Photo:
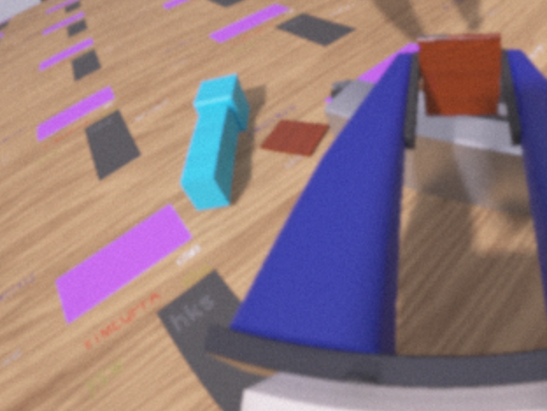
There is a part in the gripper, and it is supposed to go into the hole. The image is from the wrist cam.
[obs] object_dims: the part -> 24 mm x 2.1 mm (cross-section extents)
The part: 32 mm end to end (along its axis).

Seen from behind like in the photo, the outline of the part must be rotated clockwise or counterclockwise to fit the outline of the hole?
clockwise
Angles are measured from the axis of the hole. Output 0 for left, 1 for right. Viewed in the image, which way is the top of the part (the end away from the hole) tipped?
1
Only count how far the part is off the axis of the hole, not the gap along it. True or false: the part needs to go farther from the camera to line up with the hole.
True
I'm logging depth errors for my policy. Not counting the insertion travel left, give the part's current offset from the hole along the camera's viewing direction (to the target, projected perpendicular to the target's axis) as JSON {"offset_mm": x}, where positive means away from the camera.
{"offset_mm": -13.5}
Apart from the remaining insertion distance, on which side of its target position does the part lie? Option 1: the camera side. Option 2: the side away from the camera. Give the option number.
1
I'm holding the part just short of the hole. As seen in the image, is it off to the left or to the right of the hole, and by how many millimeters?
To the left, 5.4 mm
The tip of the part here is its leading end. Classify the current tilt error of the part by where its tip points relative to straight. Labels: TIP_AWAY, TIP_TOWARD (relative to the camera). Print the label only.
TIP_AWAY
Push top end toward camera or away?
away
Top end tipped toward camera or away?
toward
